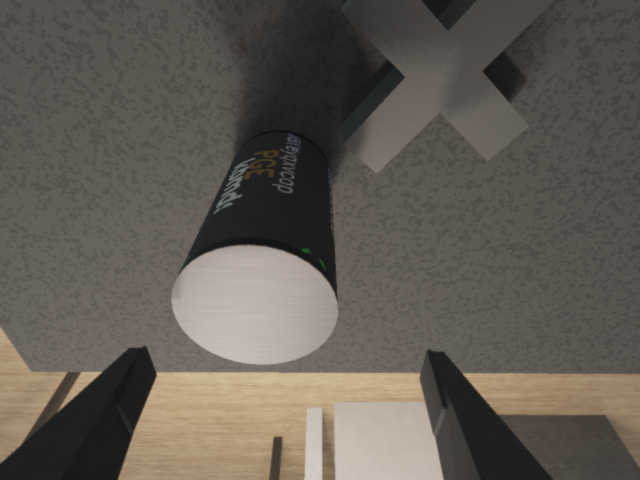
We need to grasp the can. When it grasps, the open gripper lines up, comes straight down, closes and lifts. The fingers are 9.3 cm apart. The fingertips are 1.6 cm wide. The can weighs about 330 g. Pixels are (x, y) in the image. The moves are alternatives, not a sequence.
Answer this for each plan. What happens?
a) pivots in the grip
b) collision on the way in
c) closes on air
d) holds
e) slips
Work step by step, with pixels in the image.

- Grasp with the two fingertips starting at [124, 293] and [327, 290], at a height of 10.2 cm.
Way in: a finger hits the can at [328, 309].
Answer: b

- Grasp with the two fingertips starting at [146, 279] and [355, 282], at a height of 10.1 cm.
Way in: clear.
The fingers overlap it by 2.1 cm from their tips.
Width at the pads: 6.6 cm
Once gripped, the pads press on it head-on.
Weight: about 330 g
Center of mass: [271, 229], 0.2 cm horizontally from the middle of where it's gripped
The pads can hold that.
Answer: d

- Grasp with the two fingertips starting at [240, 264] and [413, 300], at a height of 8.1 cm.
Way in: a finger hits the can at [221, 337].
Answer: b

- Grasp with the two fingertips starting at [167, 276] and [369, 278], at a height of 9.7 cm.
Way in: clear.
The fingers overlap it by 2.5 cm from their tips.
Width at the pads: 6.5 cm
Once gripped, the pads press on it head-on.
Weight: about 330 g
Center of mass: [271, 229], 0.3 cm horizontally from the middle of where it's gripped
The pads can hold that.
Answer: d

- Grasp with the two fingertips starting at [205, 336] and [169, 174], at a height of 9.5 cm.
Way in: clear.
The fingers overlap it by 2.7 cm from their tips.
They meet a corner or a slope.
That's too steep for friction to hold.
Answer: e

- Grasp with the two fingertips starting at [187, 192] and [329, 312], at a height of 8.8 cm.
Way in: clear.
The fingers overlap it by 3.4 cm from their tips.
Width at the pads: 6.5 cm
Once gripped, the pads press on it head-on.
Weight: about 330 g
Center of mass: [271, 229], 0.0 cm horizontally from the middle of where it's gripped
The pads can hold that.
Answer: d

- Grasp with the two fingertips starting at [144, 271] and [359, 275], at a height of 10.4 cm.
Way in: clear.
The fingers overlap it by 1.8 cm from their tips.
Width at the pads: 6.5 cm
Once gripped, the pads press on it head-on.
Weight: about 330 g
Center of mass: [271, 229], 0.5 cm horizontally from the middle of where it's gripped
The pads can hold that.
Answer: d

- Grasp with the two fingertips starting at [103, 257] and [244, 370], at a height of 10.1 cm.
Way in: clear.
Between the pads: nothing. They close 0.9 cm to the side of it.
Answer: c
